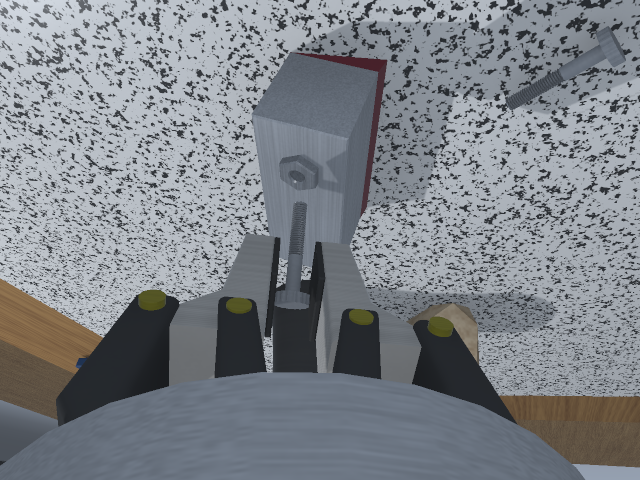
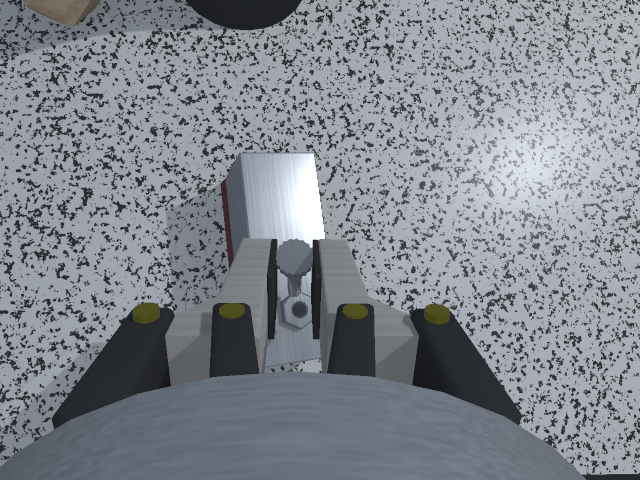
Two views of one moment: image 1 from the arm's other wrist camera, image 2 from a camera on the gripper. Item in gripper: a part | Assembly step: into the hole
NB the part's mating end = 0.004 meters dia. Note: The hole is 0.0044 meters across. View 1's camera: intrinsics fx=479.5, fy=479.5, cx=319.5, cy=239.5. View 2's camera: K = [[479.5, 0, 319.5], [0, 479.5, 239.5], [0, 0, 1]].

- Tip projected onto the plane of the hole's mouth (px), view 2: (290, 292)
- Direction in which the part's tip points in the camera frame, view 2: [-0.05, 0.40, 0.92]
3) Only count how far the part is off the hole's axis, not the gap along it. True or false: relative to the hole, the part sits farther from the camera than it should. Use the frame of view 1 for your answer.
True
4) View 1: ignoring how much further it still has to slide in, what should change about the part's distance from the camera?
make it closer
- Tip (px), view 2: (294, 291)
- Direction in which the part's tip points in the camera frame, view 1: [0.07, -0.94, 0.33]
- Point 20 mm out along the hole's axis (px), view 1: (268, 234)
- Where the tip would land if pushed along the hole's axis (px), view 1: (305, 192)
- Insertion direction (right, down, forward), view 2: [-0.34, 0.19, 0.92]
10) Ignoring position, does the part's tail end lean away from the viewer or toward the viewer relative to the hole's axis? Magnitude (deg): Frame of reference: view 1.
9 deg away
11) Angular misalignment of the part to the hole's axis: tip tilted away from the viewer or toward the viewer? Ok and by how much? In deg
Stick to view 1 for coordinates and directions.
9 deg toward
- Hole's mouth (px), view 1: (296, 177)
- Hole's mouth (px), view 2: (299, 309)
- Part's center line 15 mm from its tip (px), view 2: (294, 274)
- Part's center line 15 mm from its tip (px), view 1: (295, 255)
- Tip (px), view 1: (300, 204)
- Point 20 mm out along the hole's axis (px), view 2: (322, 305)
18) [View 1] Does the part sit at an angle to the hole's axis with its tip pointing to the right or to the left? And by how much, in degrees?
19 deg left
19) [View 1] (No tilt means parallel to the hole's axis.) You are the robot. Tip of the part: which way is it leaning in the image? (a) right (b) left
b
